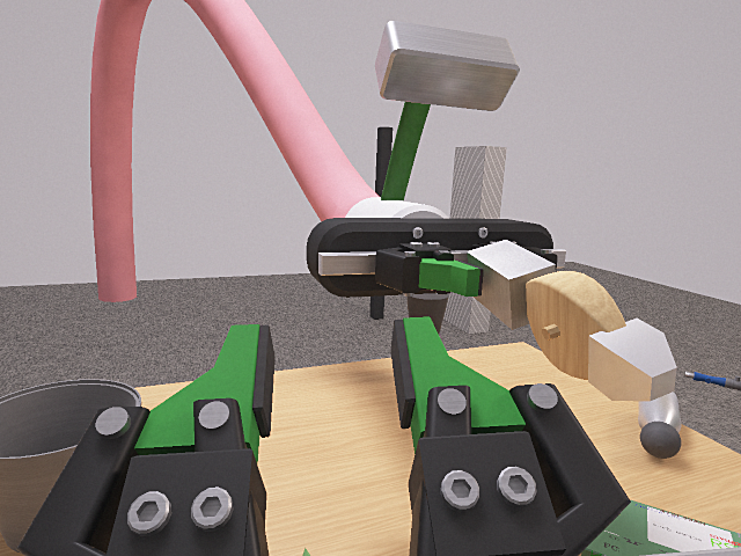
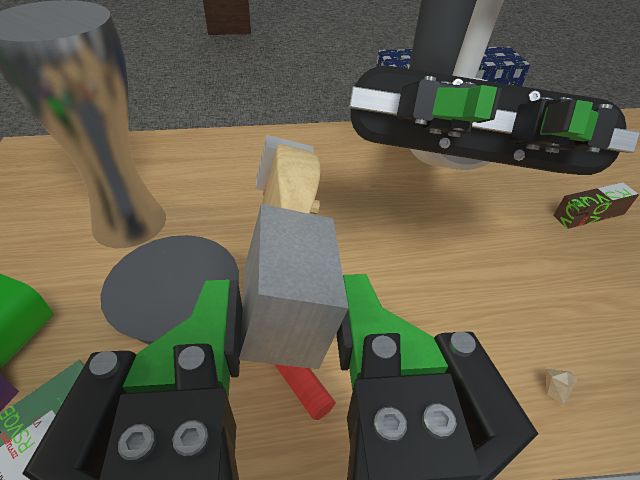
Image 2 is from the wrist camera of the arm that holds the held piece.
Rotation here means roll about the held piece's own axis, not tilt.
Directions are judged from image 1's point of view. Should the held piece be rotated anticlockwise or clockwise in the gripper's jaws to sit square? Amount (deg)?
clockwise, 16 degrees
